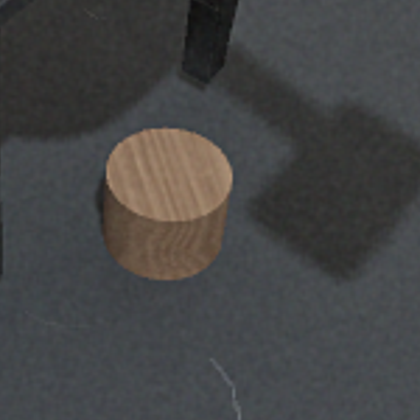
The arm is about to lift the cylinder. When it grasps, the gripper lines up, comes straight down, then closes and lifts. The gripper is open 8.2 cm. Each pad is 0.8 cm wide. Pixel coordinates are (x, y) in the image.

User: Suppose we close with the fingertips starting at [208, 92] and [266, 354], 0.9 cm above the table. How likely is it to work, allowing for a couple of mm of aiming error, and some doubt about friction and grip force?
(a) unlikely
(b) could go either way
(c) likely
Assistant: a
